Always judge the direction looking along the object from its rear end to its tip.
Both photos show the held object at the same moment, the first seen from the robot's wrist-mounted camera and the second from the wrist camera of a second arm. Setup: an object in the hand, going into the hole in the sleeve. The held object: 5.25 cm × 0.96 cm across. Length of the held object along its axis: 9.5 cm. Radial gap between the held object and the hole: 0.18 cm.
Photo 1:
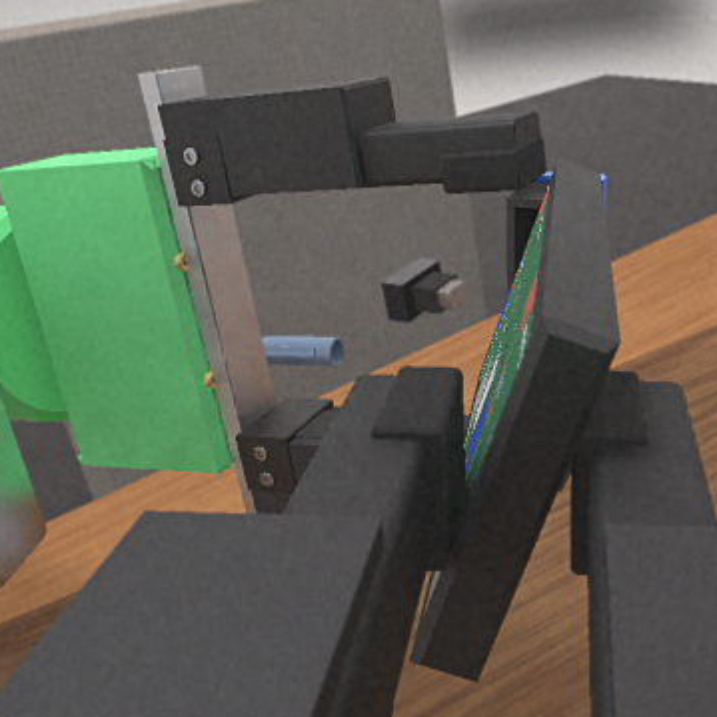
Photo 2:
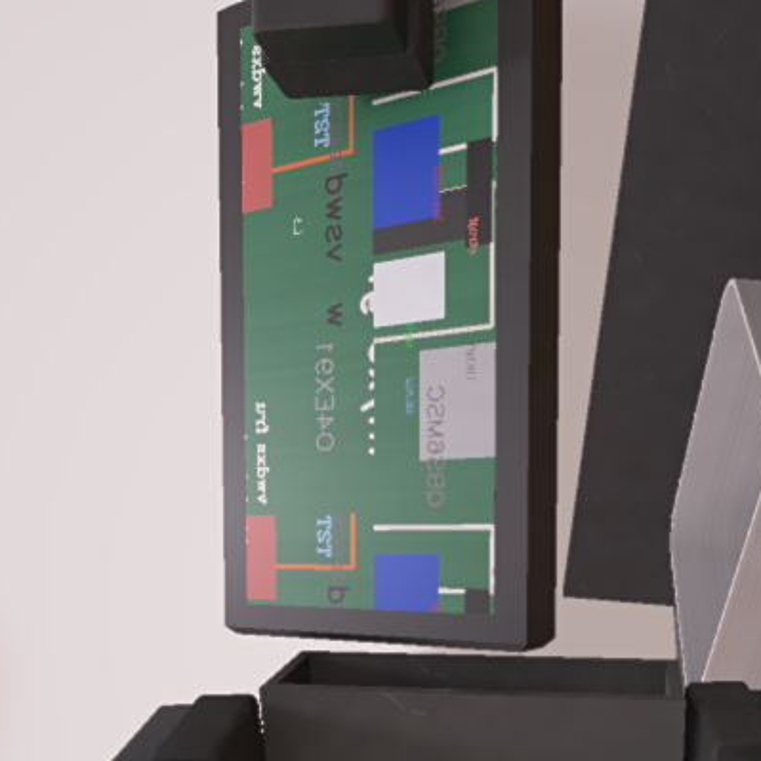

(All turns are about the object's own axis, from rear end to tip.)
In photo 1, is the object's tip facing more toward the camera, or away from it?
Away
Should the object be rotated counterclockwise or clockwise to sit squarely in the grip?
Counterclockwise
